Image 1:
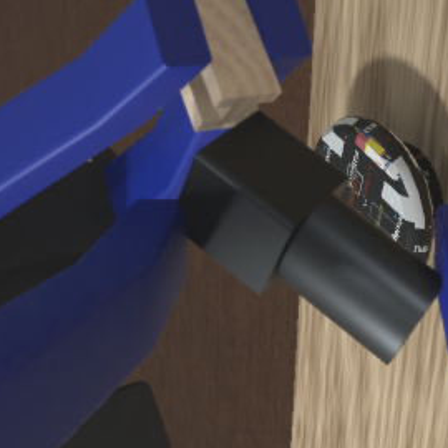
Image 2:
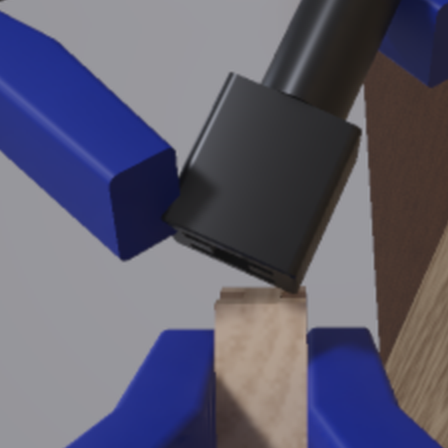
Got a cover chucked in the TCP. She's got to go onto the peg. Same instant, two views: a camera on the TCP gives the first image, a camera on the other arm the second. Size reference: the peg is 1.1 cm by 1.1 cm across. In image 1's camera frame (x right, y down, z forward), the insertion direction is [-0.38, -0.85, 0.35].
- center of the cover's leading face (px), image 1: (214, 165)
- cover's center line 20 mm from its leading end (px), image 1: (310, 240)
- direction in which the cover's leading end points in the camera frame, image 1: [-0.79, -0.57, 0.23]
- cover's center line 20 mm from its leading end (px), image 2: (299, 111)

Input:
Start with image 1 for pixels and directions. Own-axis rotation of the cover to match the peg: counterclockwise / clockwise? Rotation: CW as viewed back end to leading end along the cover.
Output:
counterclockwise

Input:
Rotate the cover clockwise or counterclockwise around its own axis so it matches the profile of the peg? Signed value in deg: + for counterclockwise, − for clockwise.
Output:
4
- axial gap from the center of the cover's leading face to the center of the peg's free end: 6 mm
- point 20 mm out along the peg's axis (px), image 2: (260, 135)
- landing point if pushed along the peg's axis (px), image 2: (231, 306)

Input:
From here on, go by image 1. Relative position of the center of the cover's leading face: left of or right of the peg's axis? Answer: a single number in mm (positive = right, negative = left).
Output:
-7

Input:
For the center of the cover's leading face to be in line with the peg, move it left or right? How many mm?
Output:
7 mm right

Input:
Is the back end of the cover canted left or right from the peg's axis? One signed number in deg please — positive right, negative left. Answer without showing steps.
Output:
30
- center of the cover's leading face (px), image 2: (230, 258)
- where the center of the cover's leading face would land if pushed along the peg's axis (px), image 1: (203, 134)
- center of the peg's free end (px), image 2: (262, 294)

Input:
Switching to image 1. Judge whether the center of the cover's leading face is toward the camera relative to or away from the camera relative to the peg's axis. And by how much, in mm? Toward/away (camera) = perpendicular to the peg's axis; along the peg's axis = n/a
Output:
4 mm away

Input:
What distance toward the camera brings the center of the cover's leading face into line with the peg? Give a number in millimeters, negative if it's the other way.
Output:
4
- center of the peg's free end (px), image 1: (238, 112)
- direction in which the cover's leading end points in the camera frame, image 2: [-0.41, 0.88, -0.24]
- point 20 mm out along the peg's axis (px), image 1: (281, 225)

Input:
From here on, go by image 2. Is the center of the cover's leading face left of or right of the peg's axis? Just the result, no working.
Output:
left

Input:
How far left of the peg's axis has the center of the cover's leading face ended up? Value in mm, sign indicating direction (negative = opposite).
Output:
4
